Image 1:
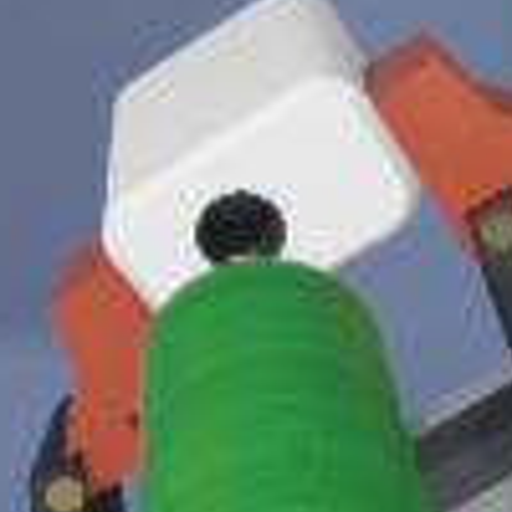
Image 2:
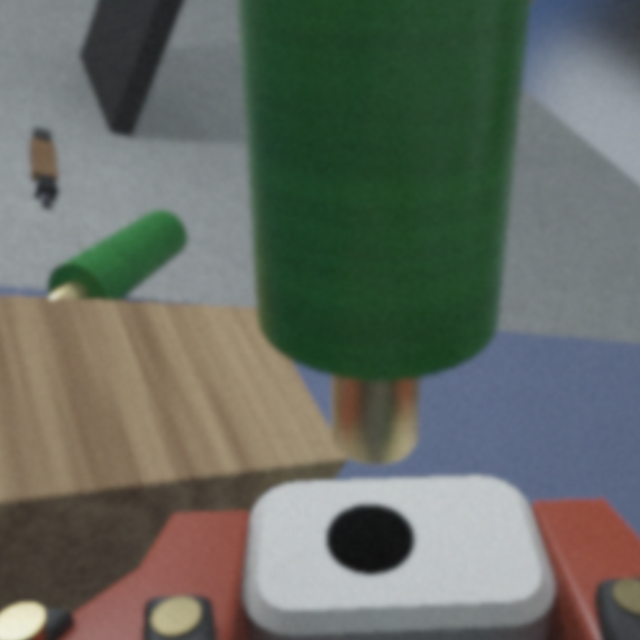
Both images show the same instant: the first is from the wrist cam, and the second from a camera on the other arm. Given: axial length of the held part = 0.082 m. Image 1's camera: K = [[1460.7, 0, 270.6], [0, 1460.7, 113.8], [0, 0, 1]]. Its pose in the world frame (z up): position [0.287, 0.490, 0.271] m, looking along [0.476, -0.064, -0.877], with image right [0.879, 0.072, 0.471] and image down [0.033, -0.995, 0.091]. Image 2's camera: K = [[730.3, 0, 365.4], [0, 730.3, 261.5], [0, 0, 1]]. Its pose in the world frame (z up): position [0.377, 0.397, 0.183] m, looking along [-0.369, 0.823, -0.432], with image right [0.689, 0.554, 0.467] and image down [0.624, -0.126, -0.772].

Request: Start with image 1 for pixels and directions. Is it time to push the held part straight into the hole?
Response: Yes. It's lined up and straight, so push it straight in.
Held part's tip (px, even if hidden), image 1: (251, 292)
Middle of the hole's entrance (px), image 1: (241, 233)
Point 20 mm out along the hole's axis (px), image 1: (250, 312)
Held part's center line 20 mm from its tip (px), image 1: (264, 388)
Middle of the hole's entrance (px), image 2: (370, 537)
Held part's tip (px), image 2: (375, 435)
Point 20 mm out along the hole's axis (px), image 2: (372, 404)
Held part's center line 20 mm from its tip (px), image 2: (378, 275)
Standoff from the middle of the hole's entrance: 15.7 mm
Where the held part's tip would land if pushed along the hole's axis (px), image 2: (373, 537)
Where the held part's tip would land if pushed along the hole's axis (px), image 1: (244, 232)
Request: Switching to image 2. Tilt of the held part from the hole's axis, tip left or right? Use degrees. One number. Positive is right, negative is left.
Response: -0.1
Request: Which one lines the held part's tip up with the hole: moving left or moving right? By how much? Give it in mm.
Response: Left, 0.4 mm
